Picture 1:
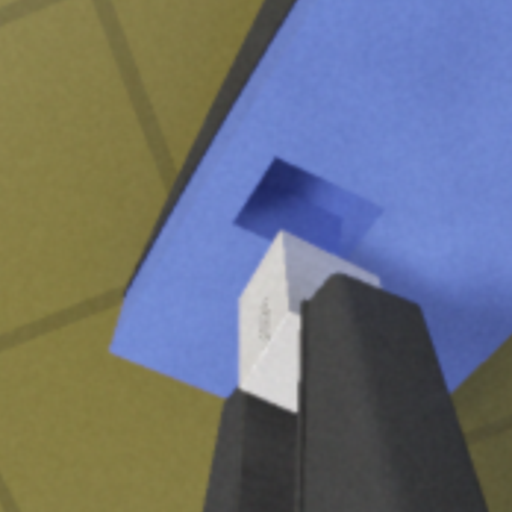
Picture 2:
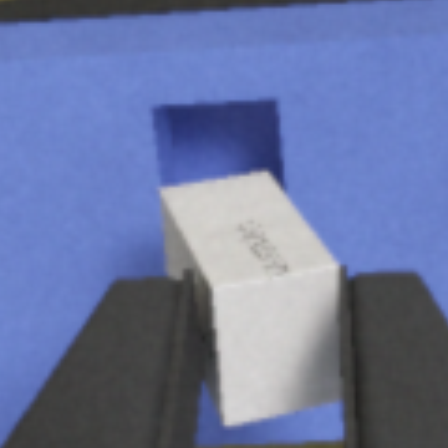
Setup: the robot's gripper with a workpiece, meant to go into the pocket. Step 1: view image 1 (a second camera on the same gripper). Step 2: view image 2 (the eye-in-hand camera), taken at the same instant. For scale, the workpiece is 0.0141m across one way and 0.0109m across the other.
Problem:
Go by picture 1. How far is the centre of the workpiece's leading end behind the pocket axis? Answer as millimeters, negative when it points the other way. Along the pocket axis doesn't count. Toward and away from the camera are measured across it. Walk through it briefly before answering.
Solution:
Picture 1: leading end at [308, 287], pocket at [307, 216]
Picture 2: leading end at [218, 243], pocket at [221, 173]
Let g be the gap along the axis, d the offset away from picture 1's camera, and s the offset to the right in picture 1
s ≈ 1.4 mm
In picture 1 it looks 9.0 mm out along the axis: 0.64 g + 0.77 d - 0.01 s = 9.0
In picture 2 it looks 0.7 mm across the axis (right is positive): -0.82 d + 0.58 s = 0.7
Solving: g = 13.9 mm, d = 0.1 mm
=> 0.1
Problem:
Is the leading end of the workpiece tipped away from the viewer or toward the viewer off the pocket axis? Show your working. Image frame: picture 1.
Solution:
If it were straight, the workpiece would be seen about 44° from end-on
It's seen about 28° from end-on
Its rear end leans 44 - 28 = 16° toward the viewer, so its leading end points away from the viewer
=> away
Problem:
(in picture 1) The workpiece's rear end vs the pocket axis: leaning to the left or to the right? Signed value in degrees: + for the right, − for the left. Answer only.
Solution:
7
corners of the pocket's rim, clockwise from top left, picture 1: [275, 156], [386, 208], [337, 270], [231, 223]
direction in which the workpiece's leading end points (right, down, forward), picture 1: [-0.08, -0.54, 0.84]
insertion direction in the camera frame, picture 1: [0.07, -0.75, 0.66]
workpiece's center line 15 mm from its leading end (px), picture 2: [260, 315]
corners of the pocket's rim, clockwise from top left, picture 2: [151, 106], [277, 98], [289, 237], [168, 244]
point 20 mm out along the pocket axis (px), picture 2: [208, 262]
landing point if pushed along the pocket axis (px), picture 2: [226, 184]
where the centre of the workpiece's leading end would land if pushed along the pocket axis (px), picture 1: [317, 218]
